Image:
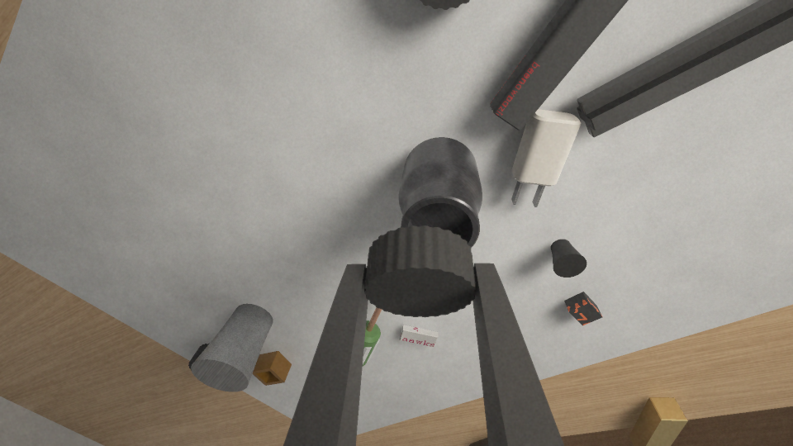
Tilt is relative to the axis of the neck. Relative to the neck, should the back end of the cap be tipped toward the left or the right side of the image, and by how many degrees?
Toward the left side, 3 degrees

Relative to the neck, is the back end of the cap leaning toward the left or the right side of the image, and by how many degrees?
Toward the right side, 3 degrees

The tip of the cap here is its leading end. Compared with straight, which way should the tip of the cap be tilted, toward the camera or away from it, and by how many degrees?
Away from the camera, 18°

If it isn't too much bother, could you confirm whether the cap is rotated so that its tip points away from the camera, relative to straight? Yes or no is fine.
No

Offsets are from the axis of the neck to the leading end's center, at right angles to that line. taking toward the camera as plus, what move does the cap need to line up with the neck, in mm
-2.6 mm

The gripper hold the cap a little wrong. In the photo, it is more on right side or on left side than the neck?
Left side

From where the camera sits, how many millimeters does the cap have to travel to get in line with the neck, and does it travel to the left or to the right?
8.2 mm, to the right
